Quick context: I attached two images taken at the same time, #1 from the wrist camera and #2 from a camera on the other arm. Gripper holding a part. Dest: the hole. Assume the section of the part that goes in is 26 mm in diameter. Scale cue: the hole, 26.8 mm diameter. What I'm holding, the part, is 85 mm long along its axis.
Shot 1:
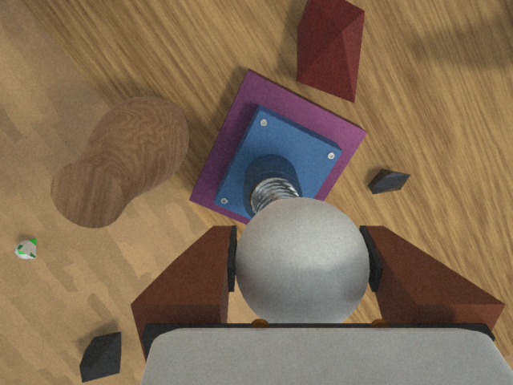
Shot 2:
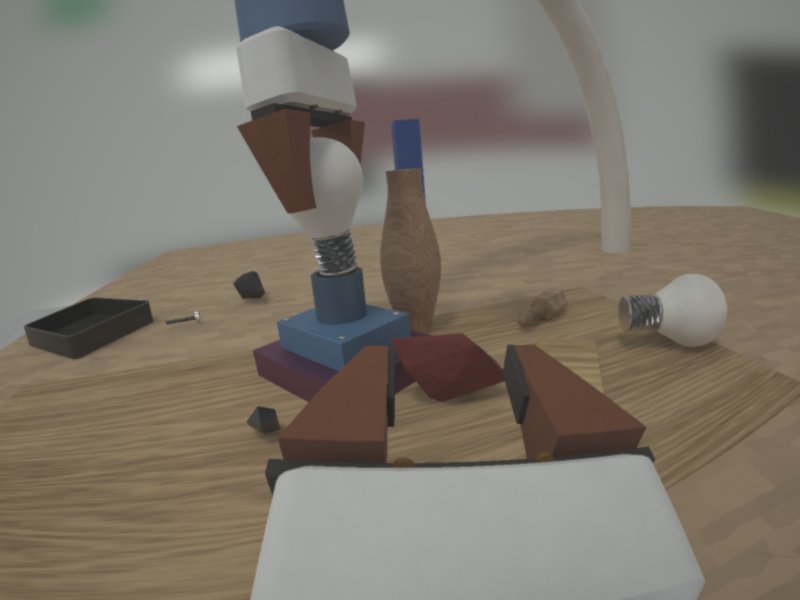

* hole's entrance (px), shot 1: (272, 199)
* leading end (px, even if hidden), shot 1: (273, 197)
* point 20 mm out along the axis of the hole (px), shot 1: (274, 216)
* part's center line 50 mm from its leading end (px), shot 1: (295, 251)
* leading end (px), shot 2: (338, 269)
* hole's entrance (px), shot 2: (336, 272)
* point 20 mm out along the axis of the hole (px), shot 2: (332, 241)
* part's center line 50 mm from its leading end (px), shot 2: (321, 193)
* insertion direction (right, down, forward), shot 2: [0.08, 0.95, 0.31]
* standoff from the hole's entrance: 1.9 mm
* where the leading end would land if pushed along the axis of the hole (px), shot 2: (339, 272)
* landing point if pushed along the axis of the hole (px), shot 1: (273, 195)
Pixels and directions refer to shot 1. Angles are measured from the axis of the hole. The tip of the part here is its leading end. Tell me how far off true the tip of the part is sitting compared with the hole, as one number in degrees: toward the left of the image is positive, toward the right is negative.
7.8°
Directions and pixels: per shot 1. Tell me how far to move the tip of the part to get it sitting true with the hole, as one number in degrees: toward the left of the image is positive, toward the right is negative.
-7.8°
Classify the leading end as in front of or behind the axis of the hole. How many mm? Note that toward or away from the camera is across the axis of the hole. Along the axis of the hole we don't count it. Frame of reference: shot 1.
in front, 2.1 mm
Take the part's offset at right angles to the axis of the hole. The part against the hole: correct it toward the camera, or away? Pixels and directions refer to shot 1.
away
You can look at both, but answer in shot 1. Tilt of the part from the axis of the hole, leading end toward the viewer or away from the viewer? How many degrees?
toward, 3.8°
